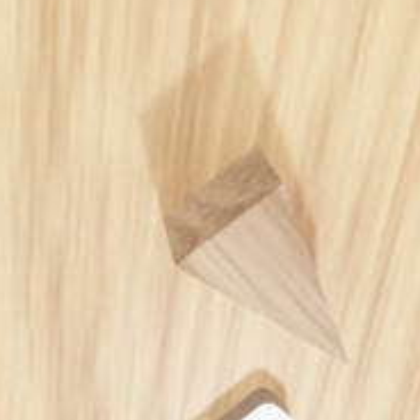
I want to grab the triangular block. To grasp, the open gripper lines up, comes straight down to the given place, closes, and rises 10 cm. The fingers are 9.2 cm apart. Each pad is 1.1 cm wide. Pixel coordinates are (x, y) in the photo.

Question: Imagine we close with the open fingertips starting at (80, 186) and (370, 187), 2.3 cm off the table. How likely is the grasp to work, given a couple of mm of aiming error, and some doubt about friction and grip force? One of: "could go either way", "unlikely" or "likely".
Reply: could go either way
